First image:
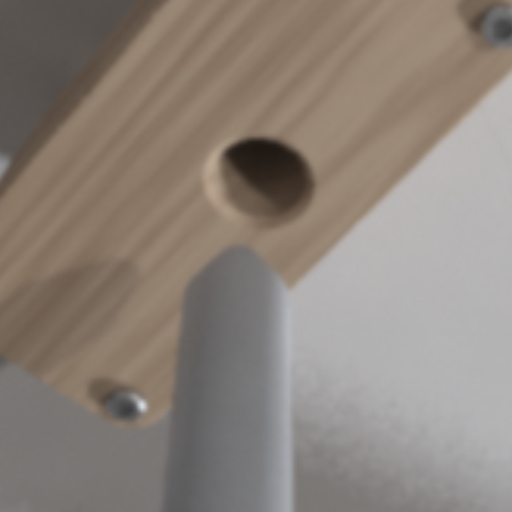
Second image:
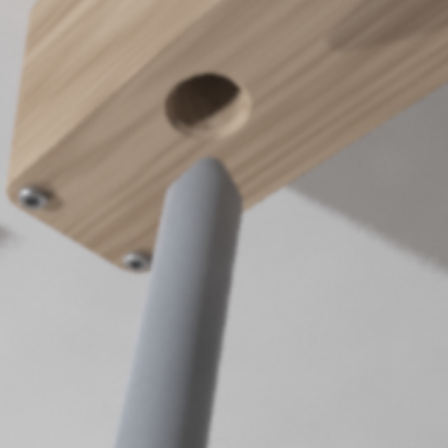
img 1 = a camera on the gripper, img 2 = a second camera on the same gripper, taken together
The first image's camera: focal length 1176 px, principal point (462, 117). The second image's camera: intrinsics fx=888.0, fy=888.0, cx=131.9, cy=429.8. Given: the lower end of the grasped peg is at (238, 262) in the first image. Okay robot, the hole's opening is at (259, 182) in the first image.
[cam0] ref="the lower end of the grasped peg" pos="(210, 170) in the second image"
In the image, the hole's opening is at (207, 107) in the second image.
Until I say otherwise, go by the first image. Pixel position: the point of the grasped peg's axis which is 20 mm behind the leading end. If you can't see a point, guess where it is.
(232, 379)
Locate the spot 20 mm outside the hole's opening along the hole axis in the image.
(233, 269)
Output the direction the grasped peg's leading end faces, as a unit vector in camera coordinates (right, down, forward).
[-0.13, -0.51, 0.85]
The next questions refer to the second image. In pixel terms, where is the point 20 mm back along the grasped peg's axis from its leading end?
(193, 264)
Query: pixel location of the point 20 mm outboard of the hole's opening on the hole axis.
(207, 198)
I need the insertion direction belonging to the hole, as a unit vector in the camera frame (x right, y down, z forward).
[0.04, -0.89, 0.46]
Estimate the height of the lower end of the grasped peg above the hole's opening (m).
0.0159
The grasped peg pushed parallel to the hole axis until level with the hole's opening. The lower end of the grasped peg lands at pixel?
(209, 98)
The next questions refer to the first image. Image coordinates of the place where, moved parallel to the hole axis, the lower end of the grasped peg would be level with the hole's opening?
(258, 194)
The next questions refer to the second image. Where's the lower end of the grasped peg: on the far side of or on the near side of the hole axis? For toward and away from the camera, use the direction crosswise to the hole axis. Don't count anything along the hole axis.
Near side
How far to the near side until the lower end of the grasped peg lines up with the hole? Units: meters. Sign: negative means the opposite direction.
-0.0018
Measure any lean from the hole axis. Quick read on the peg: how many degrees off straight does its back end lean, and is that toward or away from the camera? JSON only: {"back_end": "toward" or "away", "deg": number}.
{"back_end": "toward", "deg": 4.3}
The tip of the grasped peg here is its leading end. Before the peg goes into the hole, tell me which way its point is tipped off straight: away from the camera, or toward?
Away
